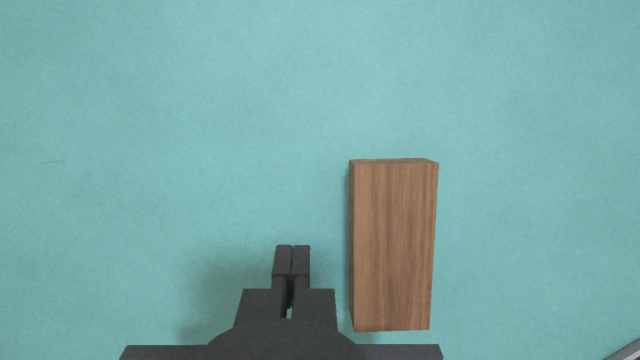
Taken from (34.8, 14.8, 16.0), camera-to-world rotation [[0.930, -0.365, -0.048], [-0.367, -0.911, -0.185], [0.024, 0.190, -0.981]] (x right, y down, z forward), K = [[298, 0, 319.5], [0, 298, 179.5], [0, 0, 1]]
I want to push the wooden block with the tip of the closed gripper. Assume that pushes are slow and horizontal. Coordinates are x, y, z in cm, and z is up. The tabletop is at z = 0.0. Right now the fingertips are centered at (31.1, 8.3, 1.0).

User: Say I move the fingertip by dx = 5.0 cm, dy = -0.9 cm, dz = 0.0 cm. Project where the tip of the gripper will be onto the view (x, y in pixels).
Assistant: (386, 244)

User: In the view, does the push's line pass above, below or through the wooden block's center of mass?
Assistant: Through it

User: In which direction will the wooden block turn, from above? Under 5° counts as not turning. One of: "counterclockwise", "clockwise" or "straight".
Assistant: straight

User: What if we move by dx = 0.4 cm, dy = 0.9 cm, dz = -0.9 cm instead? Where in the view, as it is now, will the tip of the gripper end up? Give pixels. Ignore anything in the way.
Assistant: (294, 237)

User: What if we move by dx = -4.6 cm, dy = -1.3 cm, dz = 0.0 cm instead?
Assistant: (226, 310)
